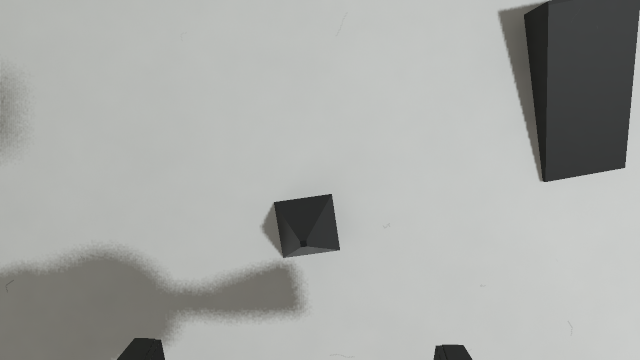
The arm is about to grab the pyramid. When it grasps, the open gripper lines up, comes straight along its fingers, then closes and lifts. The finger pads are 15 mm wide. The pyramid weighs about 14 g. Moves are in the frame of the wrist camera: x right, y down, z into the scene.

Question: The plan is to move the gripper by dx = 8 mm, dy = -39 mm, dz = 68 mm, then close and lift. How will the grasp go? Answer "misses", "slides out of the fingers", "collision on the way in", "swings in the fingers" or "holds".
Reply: holds

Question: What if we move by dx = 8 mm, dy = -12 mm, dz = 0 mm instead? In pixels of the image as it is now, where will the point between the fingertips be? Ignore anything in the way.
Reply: [318, 325]

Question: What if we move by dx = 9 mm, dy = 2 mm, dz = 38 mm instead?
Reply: [321, 323]
